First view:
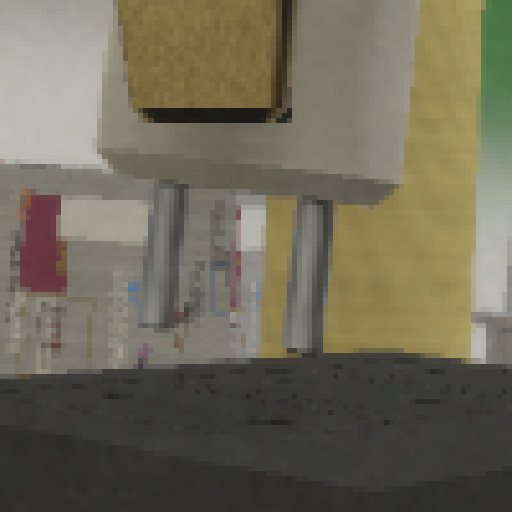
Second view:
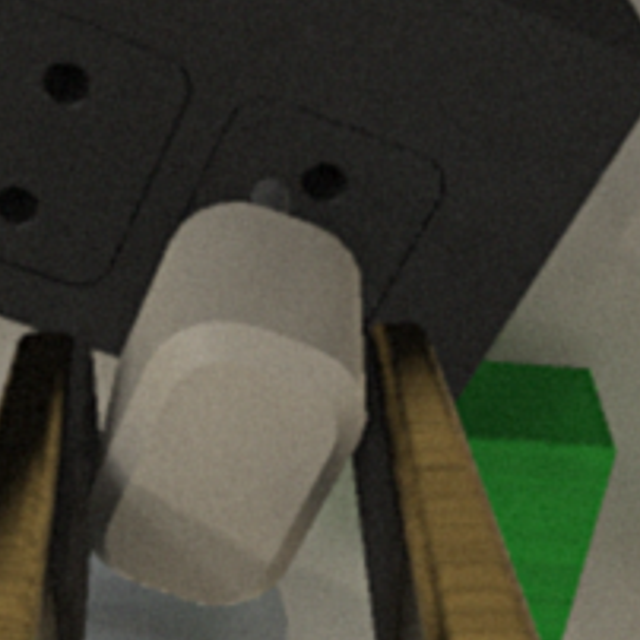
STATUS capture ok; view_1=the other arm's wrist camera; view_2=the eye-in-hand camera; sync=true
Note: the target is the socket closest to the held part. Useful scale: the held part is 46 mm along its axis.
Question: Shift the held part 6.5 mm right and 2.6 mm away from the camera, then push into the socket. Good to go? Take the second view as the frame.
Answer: No. Tilt the held part's tail end 2 degrees right and 3 degrees away from the camera, pivoting on its tip. Then make that move, and guide it straight in.
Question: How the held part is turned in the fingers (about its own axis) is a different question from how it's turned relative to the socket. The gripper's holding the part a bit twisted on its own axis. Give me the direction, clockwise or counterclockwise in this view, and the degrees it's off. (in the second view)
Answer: Clockwise, 23°
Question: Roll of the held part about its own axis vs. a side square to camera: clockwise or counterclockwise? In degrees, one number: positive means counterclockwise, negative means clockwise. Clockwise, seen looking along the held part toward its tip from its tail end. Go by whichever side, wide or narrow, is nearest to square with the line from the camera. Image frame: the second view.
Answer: -17
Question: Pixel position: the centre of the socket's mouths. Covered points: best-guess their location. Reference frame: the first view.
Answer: (190,407)
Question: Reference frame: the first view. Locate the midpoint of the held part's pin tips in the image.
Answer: (226,340)
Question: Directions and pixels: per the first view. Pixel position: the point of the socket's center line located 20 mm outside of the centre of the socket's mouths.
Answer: (198,223)
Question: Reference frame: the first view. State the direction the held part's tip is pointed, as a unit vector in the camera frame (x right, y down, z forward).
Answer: [-0.13, 0.99, -0.11]
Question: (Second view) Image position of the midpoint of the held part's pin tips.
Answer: (241,254)
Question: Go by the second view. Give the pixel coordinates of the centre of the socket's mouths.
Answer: (292,242)
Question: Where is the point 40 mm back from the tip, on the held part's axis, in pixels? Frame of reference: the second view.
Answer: (221,448)
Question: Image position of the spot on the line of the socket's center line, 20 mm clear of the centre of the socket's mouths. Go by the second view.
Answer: (296,332)
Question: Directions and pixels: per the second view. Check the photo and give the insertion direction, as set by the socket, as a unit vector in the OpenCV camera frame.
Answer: [0.03, -0.52, 0.85]
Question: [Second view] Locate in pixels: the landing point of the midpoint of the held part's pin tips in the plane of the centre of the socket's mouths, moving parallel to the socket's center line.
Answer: (242,225)
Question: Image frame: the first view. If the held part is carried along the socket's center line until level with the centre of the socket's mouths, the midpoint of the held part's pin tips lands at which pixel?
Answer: (223,403)
